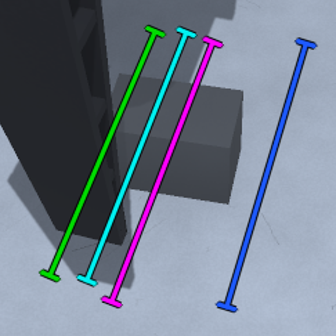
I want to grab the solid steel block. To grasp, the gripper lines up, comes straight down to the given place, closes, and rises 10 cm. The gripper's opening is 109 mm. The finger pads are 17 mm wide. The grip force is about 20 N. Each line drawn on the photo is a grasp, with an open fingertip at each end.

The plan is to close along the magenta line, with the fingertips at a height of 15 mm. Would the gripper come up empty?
No
